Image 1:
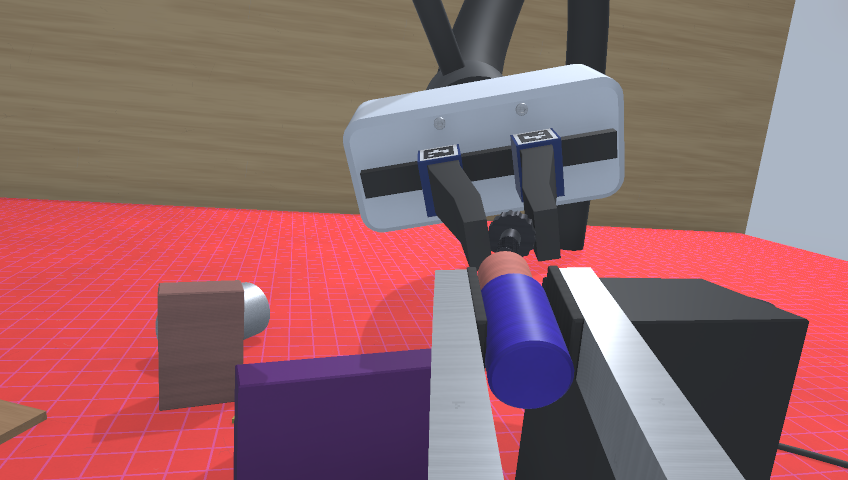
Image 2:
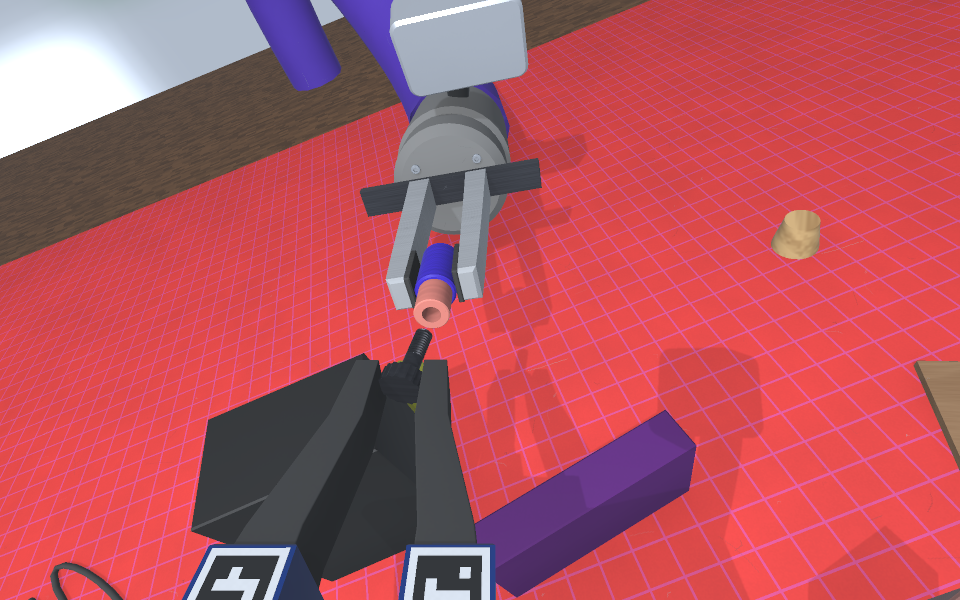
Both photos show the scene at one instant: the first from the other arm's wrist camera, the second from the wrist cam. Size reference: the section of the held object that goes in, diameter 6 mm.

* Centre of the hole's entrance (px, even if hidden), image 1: [503, 273]
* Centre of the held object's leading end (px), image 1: [504, 258]
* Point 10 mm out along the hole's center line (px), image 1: [498, 255]
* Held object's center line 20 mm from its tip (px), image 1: [511, 235]
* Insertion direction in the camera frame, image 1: [-0.01, 0.43, -0.90]
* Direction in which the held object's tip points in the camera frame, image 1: [-0.24, 0.30, -0.92]
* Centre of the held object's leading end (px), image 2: [424, 333]
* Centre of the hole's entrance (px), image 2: [431, 314]
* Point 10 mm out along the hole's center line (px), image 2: [428, 332]
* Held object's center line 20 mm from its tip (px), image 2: [403, 382]
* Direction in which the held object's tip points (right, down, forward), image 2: [0.21, -0.69, 0.70]
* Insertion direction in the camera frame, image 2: [0.01, -0.57, 0.82]
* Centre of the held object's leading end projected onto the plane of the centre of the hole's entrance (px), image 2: [427, 316]
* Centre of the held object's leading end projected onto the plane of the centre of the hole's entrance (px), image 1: [509, 275]
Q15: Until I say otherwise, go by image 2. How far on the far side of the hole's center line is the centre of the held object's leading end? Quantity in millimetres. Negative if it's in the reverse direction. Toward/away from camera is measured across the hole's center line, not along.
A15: 1.2
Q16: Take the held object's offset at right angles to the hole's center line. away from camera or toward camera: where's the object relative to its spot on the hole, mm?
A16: away from camera, 1.2 mm
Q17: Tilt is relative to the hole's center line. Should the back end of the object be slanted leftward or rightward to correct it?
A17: It should be slanted rightward.
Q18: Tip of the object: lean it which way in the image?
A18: Left
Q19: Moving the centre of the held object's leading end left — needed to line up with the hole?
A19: No
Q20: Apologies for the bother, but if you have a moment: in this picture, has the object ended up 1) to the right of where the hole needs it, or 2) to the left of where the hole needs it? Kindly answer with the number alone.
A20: 2
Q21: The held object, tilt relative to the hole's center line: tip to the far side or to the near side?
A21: Near side
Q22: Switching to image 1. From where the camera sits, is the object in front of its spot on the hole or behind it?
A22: behind
